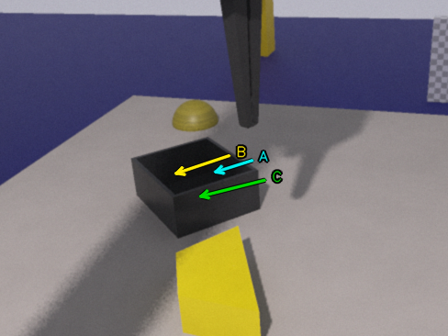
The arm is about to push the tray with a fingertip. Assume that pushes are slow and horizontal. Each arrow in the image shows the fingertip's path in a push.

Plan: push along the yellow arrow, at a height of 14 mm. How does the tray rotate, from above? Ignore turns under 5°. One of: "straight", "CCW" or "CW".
CCW
